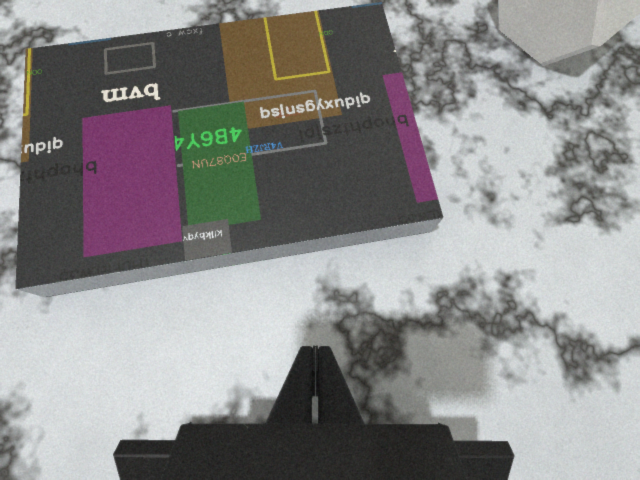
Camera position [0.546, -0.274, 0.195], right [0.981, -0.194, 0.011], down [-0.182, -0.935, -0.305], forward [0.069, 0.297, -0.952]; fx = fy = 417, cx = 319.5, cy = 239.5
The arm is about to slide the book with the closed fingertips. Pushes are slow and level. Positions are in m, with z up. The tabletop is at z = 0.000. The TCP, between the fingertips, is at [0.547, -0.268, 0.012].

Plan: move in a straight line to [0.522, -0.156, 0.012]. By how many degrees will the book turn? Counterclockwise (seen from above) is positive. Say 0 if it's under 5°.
0
